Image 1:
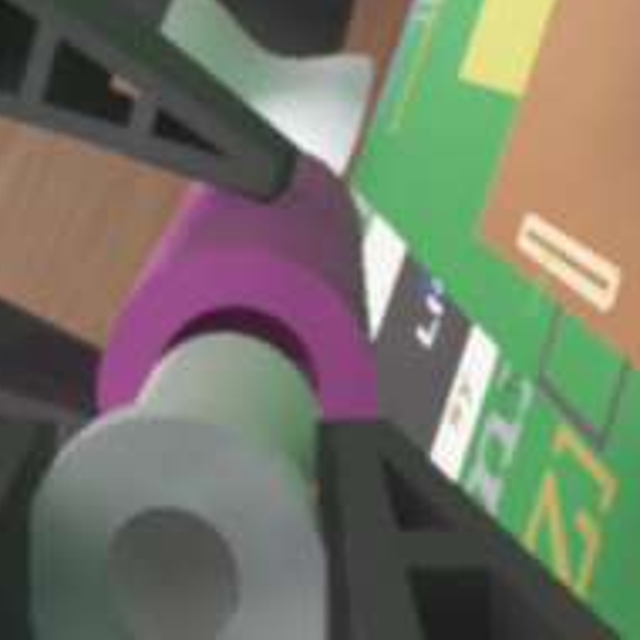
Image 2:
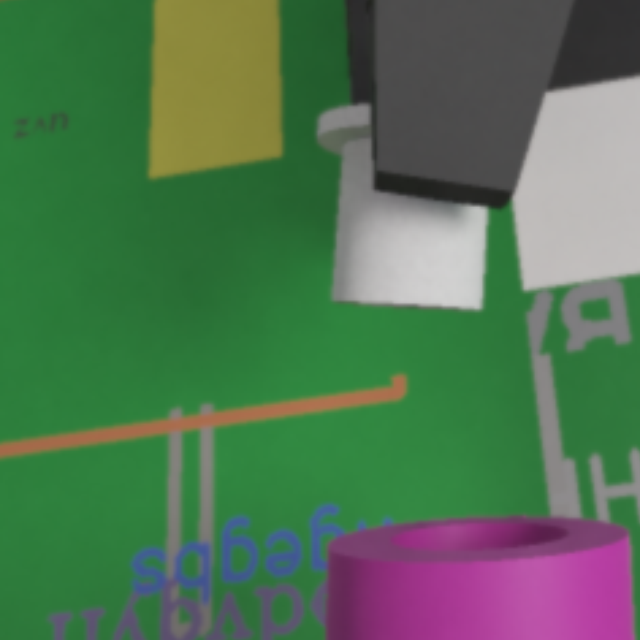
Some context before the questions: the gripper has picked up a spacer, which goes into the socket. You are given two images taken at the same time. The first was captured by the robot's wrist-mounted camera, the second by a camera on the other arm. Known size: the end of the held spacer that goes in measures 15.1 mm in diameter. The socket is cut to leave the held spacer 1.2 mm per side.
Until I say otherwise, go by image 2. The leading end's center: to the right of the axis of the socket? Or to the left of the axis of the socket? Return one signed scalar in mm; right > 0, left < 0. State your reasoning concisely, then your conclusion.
Leading end at (407, 306), socket at (480, 535)
Gap along the axis ≈ 22.6 mm
Pushed straight in, it lands at (406, 537)
Its miss has a component of 74.2 px left
Scale that way ≈ 10.39 px/mm
Offset = 74.2 / 10.39 = 7.1 mm
=> -7.1

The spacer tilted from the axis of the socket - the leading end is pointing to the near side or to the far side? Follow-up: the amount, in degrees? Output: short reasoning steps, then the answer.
If it were straight, the spacer would be seen about 97° from end-on
It's seen about 92° from end-on
Its tail end leans 97 - 92 = 5° to the near side, so its leading end points to the far side
=> 5° to the far side
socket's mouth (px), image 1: (236, 393)
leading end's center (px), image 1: (229, 427)
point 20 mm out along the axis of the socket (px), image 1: (213, 500)
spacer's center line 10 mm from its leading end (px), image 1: (201, 501)
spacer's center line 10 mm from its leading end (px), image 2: (413, 209)
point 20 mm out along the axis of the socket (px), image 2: (478, 329)
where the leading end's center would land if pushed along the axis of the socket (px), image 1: (251, 322)
